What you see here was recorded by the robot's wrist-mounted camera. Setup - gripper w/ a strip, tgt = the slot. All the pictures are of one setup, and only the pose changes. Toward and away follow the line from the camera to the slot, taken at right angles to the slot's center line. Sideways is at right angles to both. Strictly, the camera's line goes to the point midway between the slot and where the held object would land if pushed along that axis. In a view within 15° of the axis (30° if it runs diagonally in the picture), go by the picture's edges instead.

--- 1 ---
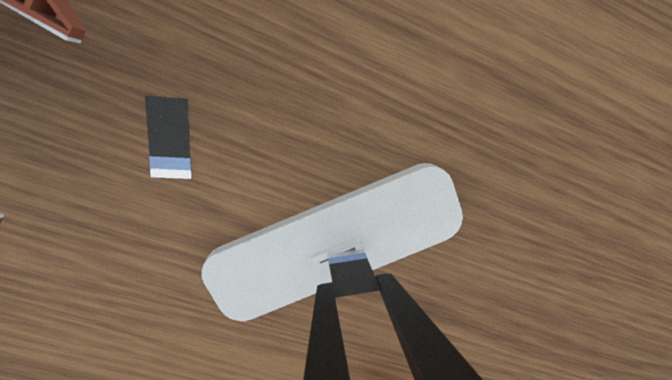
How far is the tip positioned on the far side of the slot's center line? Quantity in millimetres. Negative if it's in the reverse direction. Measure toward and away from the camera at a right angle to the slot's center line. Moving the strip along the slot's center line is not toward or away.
-1

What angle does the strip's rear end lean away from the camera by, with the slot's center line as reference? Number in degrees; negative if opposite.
-1

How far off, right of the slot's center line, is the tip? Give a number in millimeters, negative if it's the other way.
4

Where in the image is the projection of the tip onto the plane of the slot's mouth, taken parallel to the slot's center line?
[345, 252]

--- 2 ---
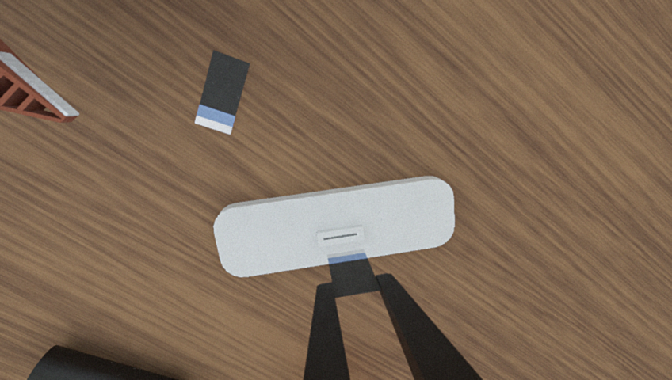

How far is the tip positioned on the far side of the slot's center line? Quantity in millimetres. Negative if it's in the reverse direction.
0

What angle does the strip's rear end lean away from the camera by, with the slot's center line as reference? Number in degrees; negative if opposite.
0

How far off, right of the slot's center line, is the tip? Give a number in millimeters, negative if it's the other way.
0

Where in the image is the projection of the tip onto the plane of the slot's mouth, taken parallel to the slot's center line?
[340, 236]

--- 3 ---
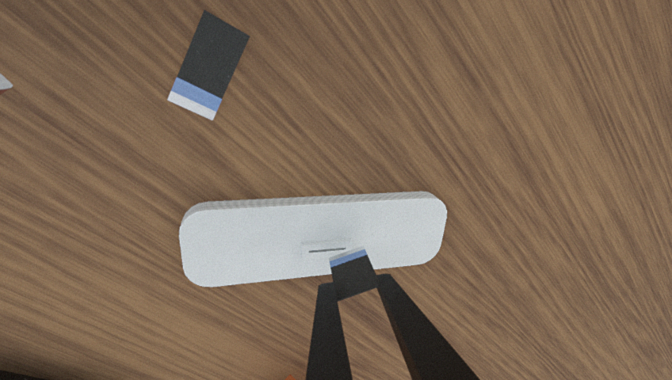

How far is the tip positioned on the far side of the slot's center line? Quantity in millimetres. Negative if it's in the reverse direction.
4

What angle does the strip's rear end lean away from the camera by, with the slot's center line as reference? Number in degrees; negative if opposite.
-11

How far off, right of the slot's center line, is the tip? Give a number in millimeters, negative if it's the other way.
8

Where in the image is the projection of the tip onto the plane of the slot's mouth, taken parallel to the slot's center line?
[344, 249]

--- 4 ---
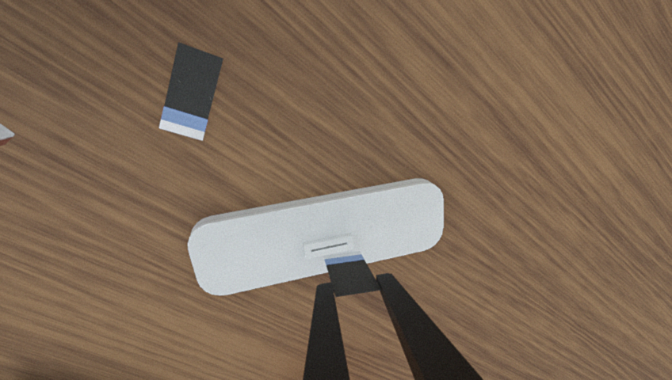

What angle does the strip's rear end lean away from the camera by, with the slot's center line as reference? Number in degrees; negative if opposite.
-7

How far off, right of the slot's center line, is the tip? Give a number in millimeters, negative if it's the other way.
4

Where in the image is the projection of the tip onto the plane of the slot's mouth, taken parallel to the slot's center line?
[337, 245]

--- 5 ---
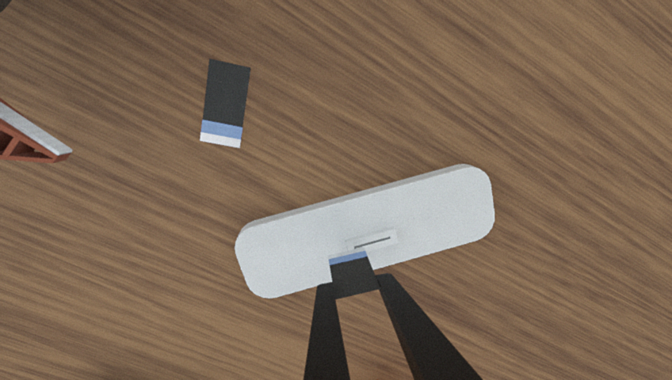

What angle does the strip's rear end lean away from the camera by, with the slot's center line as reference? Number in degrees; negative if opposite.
0

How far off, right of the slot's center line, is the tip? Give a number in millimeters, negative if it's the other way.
-14

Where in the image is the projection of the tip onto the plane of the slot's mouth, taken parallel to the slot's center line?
[345, 249]

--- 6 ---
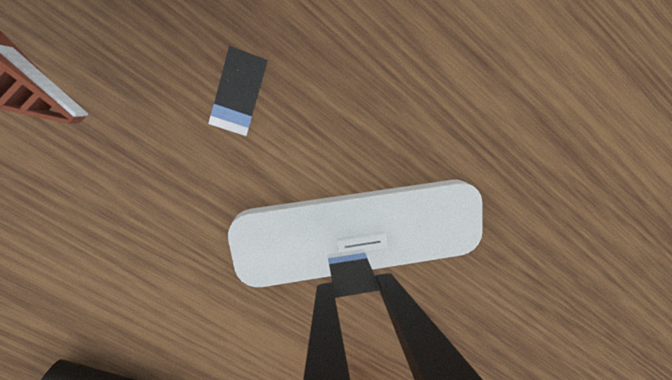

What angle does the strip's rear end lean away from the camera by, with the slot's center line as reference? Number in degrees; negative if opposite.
0

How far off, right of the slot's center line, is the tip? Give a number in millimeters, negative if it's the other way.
-10

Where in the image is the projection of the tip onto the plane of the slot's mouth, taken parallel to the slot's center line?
[343, 246]

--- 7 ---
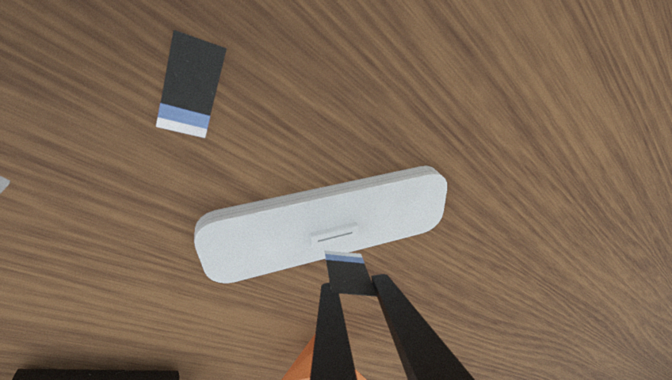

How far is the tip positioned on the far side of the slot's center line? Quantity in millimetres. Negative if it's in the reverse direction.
0

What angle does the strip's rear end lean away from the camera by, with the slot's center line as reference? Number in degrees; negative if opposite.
-21

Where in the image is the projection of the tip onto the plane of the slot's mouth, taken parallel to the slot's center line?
[335, 237]

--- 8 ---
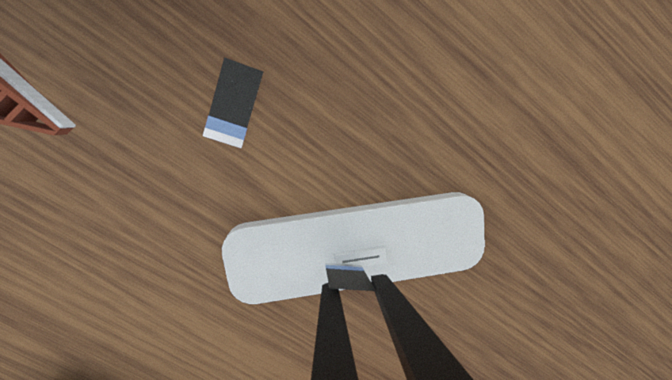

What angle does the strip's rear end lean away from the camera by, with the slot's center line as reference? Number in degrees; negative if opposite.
-10

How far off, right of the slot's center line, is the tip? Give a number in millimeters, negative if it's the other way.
-9

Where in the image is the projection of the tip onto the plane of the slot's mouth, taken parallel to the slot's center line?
[343, 264]
